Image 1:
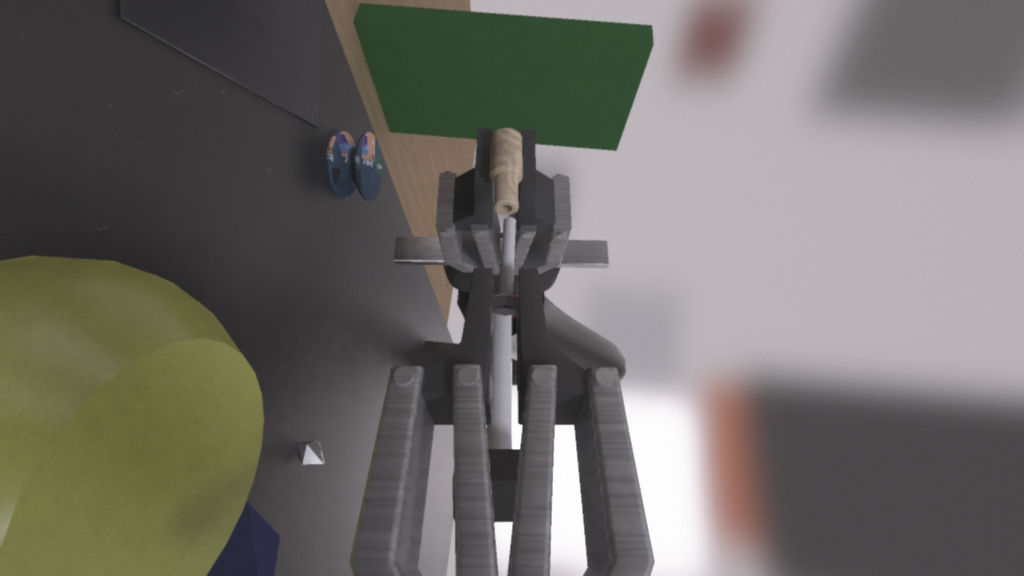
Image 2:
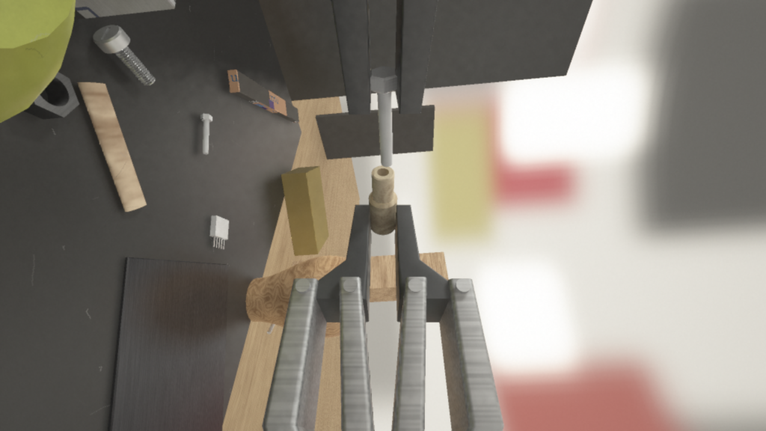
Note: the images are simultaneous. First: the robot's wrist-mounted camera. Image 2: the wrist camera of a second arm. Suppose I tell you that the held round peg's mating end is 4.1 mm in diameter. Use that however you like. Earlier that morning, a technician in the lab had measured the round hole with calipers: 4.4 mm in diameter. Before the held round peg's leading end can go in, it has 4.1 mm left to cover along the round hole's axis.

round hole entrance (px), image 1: (505, 208)
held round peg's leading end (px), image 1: (509, 219)
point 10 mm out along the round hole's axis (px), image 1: (505, 234)
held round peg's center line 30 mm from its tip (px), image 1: (505, 303)
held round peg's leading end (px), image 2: (386, 164)
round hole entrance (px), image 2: (383, 172)
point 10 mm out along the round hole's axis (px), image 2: (383, 149)
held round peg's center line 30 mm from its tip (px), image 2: (383, 81)
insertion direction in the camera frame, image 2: [0.00, 0.66, 0.75]
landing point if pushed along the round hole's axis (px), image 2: (386, 172)
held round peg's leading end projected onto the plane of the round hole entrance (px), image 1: (509, 209)
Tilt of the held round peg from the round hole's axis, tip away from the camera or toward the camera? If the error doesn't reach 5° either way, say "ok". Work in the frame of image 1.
ok
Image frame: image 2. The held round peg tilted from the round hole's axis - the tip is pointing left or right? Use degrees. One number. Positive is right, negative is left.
2
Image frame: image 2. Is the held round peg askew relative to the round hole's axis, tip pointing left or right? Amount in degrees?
right, 2°
